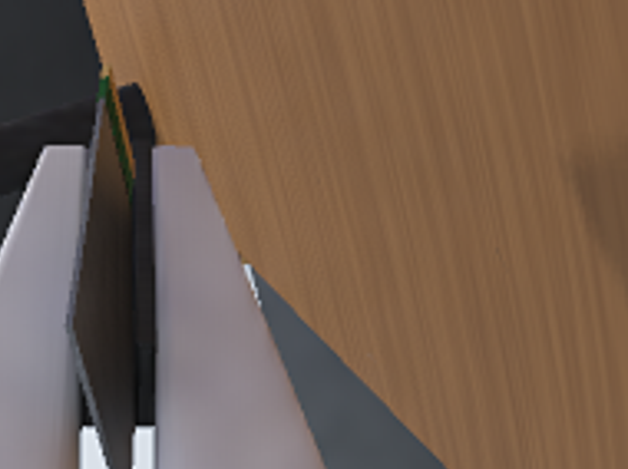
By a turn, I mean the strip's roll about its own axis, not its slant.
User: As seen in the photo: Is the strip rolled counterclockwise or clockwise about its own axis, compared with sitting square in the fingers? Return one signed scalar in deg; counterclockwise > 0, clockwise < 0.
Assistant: 13
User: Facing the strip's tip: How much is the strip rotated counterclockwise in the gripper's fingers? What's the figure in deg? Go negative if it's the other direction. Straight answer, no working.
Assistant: -13
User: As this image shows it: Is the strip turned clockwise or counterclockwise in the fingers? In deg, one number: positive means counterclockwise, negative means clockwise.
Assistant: 13
